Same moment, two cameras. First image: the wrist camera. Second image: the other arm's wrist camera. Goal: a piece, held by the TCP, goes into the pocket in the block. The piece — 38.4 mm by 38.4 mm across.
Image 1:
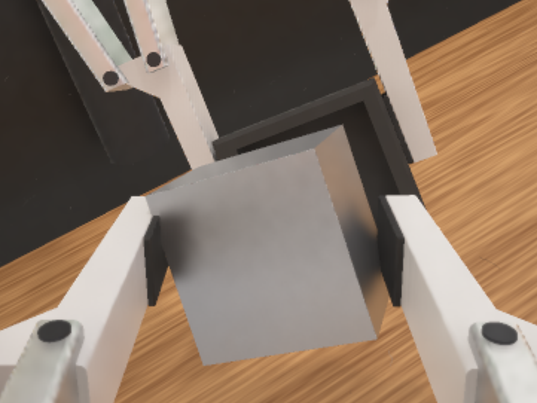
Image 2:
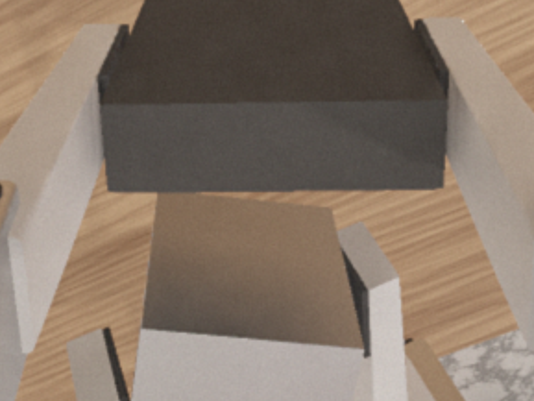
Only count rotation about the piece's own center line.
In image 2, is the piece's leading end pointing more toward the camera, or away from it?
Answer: toward

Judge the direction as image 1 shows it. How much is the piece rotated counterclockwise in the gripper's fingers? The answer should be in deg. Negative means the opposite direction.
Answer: 19

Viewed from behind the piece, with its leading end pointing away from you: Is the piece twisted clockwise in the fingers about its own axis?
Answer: no

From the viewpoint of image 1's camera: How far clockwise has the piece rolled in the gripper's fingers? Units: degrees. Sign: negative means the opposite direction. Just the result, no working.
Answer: -19

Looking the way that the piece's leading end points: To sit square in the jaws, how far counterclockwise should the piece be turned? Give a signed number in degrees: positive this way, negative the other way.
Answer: -19
